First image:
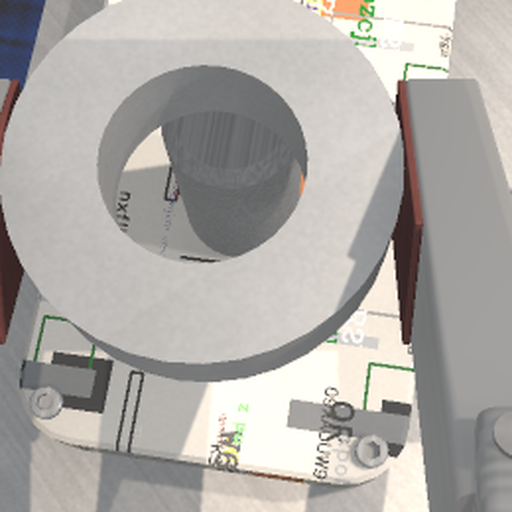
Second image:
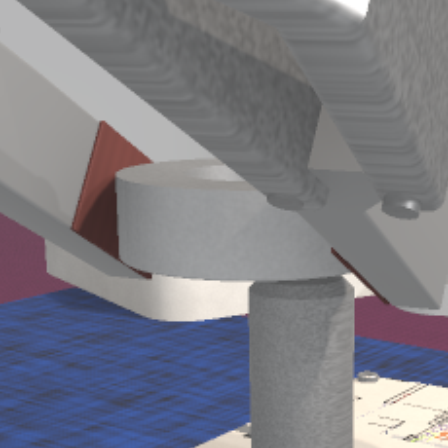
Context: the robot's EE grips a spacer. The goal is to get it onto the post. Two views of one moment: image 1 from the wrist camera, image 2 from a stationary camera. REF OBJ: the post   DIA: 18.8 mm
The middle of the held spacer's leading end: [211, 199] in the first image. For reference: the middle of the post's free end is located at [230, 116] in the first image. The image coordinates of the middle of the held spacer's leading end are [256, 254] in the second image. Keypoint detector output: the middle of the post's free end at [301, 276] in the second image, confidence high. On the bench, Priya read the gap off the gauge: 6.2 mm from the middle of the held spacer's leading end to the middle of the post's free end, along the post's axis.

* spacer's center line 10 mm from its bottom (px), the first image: [205, 171]
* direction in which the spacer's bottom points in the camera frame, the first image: [0.00, 0.33, 0.95]
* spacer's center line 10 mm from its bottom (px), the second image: [255, 193]
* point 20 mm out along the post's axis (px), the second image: [300, 163]
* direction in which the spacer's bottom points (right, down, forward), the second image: [-0.01, 0.97, 0.26]
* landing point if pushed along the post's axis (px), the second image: [256, 290]
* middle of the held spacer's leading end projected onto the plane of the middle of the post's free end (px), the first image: [215, 214]

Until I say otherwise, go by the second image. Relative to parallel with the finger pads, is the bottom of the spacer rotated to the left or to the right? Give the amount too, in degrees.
0°

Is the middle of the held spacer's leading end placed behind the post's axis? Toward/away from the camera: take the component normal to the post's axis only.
no

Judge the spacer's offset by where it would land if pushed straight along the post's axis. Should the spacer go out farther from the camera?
Yes
